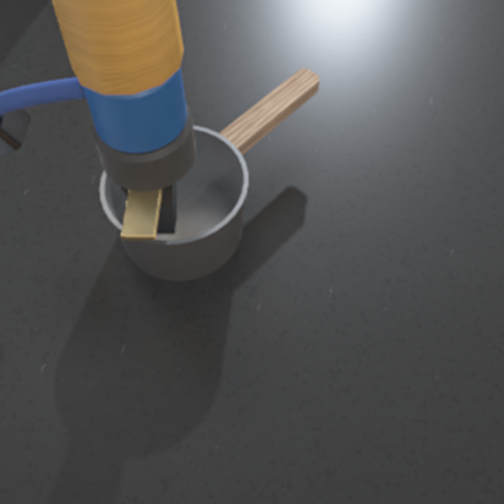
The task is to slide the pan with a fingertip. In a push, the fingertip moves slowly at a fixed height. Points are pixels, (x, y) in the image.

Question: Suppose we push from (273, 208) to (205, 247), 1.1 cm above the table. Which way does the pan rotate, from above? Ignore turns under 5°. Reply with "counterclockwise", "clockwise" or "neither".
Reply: clockwise

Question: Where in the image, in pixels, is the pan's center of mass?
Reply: (186, 203)

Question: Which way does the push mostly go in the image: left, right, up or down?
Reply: left
